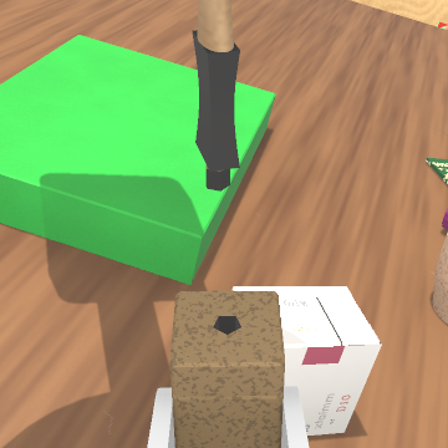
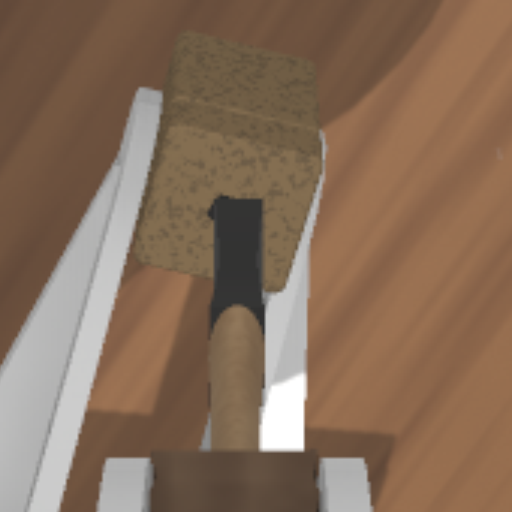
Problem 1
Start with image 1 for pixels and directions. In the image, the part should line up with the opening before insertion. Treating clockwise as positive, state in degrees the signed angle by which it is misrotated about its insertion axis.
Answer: -15°

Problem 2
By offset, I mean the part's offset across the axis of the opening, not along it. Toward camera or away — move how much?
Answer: 10 mm toward the camera.

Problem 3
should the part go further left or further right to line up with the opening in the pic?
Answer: further right

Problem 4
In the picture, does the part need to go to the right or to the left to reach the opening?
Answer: It needs to go to the right.
